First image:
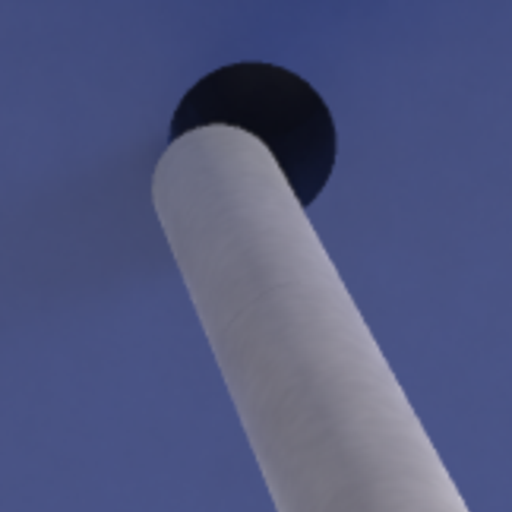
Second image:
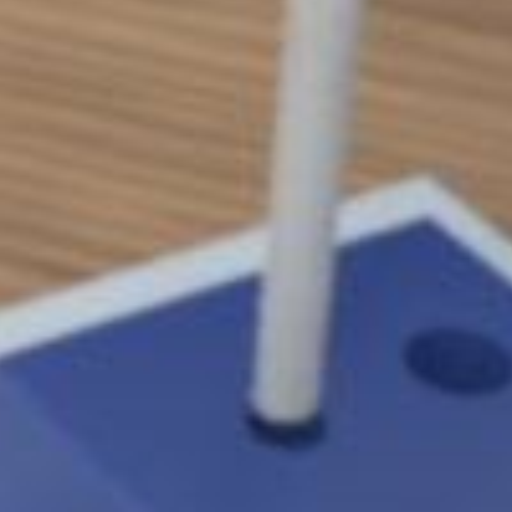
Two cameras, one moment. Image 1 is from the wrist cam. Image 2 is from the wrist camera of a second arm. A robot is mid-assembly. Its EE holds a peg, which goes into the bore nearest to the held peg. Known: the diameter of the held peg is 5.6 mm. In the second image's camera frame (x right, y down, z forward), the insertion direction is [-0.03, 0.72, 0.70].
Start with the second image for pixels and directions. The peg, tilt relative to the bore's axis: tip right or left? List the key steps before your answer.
Tip at (285, 402)
30 mm back along its center line: (312, 130)
If it were straight, that would be at (344, 111)
The difference has a component of 27.9 px left
At about 12.65 px/mm, that's 27.9 / 12.65 = 2.2 mm
Its tail end leans asin(2.2 / 30) = 4° that way, so its tip points right
Answer: Right
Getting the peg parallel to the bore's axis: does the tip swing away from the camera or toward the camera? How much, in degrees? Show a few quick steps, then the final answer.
If it were straight, the peg would be seen about 52° from end-on
It's seen about 46° from end-on
Its tail end leans 52 - 46 = 6° toward the camera, so its tip points away from the camera
Answer: 6° toward
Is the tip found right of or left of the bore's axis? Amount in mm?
0.5 mm left
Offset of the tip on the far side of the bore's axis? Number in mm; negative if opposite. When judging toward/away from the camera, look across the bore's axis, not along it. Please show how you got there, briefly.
The second image: tip at (285, 402), bore at (287, 423)
The first image: tip at (215, 185), bore at (252, 144)
Let g be the gap along the axis, d the offset away from the second image's camera, and s the offset to the right in the second image
s ≈ -0.5 mm
In the second image it looks 1.8 mm out along the axis: 0.79 g + 0.62 d = 1.8
In the first image it looks -1.5 mm across the axis (right is positive): -0.8 d - 0.6 s = -1.5
Solving: g = 0.5 mm, d = 2.2 mm
Answer: 2.2
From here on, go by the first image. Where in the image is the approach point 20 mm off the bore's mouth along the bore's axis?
(247, 260)
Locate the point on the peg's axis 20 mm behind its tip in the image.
(272, 305)
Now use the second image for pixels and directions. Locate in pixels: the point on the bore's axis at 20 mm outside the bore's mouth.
(325, 236)
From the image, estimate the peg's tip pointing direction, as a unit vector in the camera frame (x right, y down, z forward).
[0.07, 0.65, 0.75]
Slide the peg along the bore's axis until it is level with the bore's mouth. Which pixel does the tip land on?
(284, 406)
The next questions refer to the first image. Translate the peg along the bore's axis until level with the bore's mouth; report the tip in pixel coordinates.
(215, 182)
